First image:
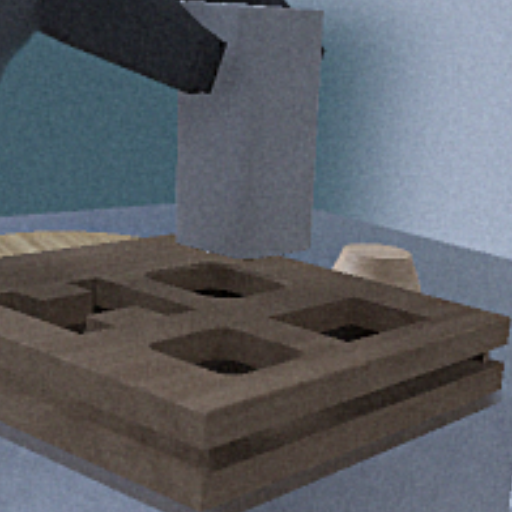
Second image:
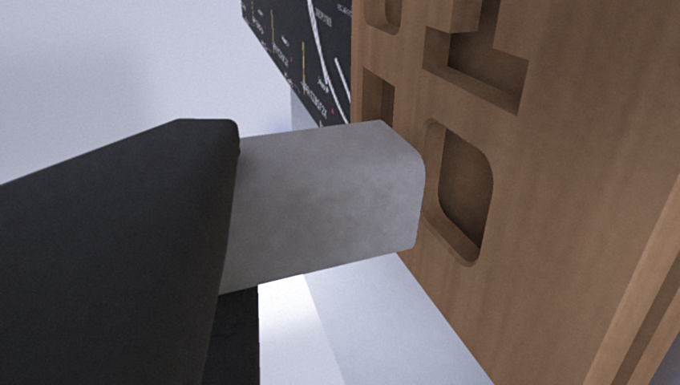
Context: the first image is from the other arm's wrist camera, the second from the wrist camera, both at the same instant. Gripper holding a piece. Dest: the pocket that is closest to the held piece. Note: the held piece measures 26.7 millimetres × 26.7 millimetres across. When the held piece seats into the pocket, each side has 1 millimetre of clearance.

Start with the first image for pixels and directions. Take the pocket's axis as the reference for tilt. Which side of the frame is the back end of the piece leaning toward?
Left
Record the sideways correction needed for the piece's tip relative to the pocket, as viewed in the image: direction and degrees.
Left, 2°
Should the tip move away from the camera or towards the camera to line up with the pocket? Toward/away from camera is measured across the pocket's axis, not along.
away
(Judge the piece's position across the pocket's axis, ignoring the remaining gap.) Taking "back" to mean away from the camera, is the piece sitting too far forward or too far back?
too far forward
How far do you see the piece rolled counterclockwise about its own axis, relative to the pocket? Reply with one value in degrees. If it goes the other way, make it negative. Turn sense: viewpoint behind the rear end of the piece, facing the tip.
-2
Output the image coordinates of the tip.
(243, 244)
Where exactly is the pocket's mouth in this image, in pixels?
(219, 279)
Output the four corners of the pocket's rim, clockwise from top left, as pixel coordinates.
(138, 274), (216, 261), (297, 283), (221, 299)
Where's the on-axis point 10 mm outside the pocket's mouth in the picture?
(221, 240)
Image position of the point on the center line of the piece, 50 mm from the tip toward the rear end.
(250, 33)
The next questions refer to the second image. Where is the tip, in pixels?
(393, 183)
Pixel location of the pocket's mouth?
(446, 191)
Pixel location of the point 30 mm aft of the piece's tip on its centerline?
(276, 204)
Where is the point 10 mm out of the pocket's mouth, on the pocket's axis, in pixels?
(410, 198)
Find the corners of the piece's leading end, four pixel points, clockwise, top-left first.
(375, 113), (429, 160), (413, 257), (368, 199)
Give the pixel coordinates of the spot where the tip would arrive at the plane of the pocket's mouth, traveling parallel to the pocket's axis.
(430, 176)
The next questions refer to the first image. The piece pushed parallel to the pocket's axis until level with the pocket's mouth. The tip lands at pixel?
(240, 285)
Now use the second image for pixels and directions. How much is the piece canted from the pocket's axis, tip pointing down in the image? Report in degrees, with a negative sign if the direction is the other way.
0
